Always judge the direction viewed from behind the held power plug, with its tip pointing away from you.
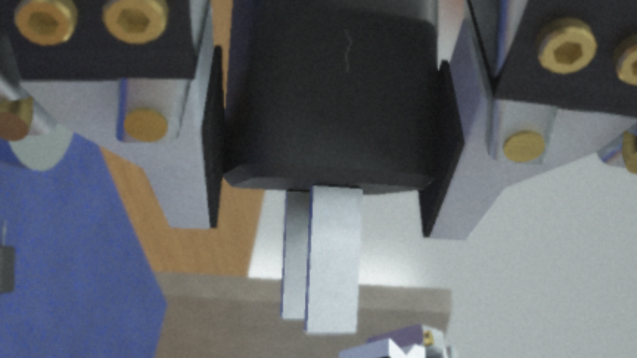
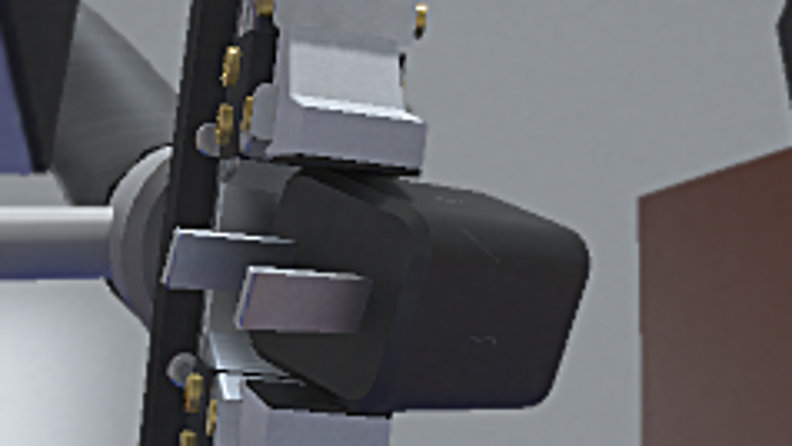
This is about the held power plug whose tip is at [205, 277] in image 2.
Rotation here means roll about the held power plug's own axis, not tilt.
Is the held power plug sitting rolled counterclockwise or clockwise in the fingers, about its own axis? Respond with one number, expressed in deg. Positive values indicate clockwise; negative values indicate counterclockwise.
-13
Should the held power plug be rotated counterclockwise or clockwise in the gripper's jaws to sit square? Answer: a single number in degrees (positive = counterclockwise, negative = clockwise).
-13
